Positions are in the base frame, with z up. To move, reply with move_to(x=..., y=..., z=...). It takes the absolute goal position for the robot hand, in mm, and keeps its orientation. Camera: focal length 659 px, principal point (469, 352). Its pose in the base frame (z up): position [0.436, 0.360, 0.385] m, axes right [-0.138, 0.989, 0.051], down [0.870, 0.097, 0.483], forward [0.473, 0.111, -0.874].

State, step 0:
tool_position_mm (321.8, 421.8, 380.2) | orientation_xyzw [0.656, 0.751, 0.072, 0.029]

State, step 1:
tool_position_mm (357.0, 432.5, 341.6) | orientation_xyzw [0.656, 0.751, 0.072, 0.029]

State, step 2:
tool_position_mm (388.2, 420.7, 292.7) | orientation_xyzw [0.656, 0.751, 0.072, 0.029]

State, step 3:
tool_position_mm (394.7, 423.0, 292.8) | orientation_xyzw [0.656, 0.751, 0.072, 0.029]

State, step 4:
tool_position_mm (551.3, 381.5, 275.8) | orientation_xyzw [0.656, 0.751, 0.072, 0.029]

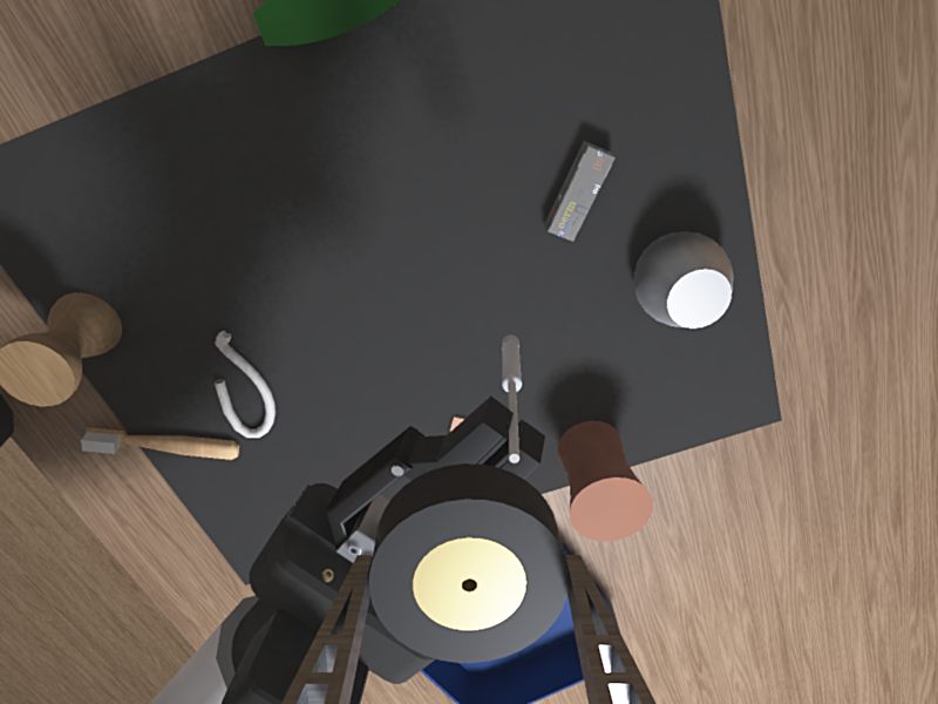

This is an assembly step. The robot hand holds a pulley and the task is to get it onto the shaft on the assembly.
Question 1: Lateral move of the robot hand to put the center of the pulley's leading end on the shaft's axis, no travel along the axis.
move_to(x=557.6, y=394.9, z=278.2)
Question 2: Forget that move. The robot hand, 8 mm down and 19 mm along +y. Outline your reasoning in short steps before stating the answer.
Now at (551.3, 381.5, 275.8)
Move by (0.0, 19.0, -8.0)
x: 551.3 + 0.0 = 551.3
y: 381.5 + 19.0 = 400.5
z: 275.8 - 8.0 = 267.8
Final answer: move_to(x=551.3, y=400.5, z=267.8)
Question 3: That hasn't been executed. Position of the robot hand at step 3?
(394.7, 423.0, 292.8)
